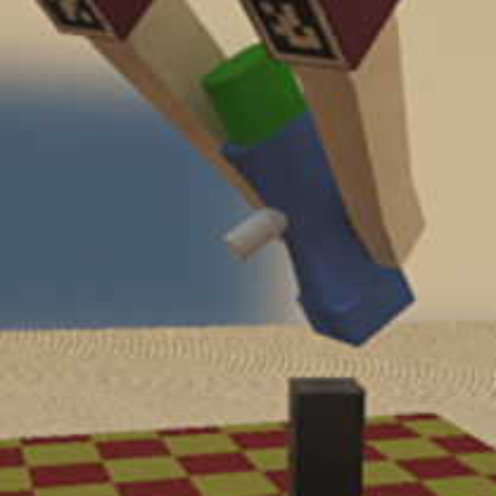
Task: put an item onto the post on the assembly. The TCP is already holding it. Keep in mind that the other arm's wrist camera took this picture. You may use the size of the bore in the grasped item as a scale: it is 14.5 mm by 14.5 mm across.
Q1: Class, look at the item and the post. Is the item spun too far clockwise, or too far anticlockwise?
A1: anticlockwise
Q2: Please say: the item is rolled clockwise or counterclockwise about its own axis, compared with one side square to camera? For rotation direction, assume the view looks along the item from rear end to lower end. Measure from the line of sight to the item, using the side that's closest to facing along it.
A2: counterclockwise
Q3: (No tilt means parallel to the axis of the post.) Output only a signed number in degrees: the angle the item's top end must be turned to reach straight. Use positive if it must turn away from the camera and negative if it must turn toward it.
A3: 22
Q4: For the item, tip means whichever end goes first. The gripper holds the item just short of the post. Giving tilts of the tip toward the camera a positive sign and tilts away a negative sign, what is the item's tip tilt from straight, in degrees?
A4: -22°
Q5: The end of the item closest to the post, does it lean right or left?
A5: It leans right.
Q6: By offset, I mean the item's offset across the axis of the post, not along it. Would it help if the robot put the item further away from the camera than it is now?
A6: No
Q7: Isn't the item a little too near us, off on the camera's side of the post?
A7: No
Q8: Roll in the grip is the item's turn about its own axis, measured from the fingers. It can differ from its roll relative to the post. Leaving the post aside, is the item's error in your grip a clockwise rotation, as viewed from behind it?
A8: Yes
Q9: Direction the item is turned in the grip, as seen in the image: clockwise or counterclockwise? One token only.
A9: clockwise
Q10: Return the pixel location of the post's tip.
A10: (326, 384)
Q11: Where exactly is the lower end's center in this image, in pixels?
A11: (364, 316)
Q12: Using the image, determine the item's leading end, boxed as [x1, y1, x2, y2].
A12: [311, 285, 418, 349]
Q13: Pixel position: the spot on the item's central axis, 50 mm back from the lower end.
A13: (266, 115)
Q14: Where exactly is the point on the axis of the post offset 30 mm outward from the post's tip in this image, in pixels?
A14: (330, 237)
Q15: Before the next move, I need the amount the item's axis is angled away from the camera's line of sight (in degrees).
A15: 62 degrees
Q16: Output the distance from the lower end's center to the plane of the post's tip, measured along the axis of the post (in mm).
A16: 10.5 mm
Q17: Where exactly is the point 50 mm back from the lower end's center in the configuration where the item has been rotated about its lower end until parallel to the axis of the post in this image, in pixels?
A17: (372, 83)
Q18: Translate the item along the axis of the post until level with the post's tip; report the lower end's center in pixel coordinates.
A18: (362, 361)
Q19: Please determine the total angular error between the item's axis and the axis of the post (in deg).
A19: 33 degrees
